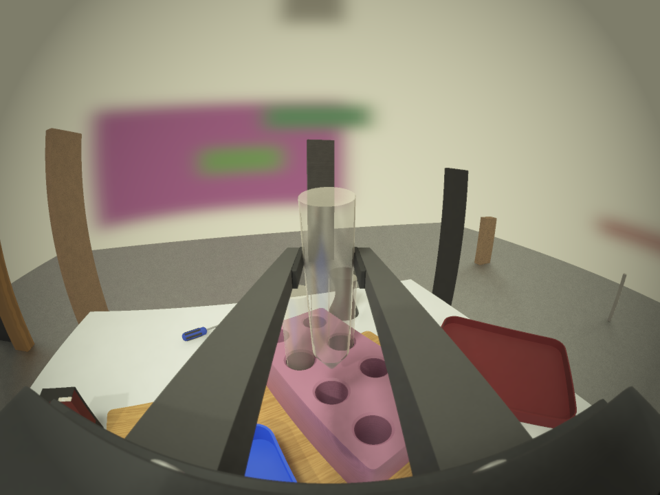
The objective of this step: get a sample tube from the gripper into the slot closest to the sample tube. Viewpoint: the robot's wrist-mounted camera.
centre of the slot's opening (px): x=331, y=390
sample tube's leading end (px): x=331, y=365
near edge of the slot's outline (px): x=331, y=403
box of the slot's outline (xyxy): [314, 379, 348, 403]
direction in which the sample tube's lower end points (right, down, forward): [0.02, 0.86, 0.52]
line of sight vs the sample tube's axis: 32°
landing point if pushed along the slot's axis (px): x=331, y=388
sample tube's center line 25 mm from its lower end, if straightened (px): x=331, y=341
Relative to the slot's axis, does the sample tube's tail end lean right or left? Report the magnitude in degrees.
1° left
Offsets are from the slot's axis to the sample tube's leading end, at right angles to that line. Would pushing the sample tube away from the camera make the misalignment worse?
Yes
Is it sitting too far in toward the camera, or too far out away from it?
Too far out away from it
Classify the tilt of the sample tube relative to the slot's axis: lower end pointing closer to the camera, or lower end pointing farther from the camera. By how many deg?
15° farther
